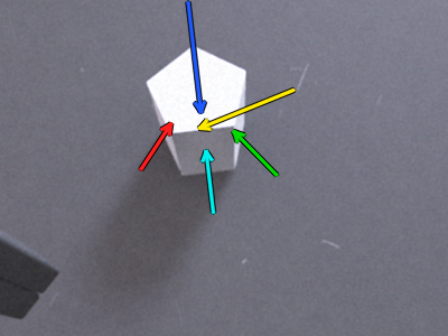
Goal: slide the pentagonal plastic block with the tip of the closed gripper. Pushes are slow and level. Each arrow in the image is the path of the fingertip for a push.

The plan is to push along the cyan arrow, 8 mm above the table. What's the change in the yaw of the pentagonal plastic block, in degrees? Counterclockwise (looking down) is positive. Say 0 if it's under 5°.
0
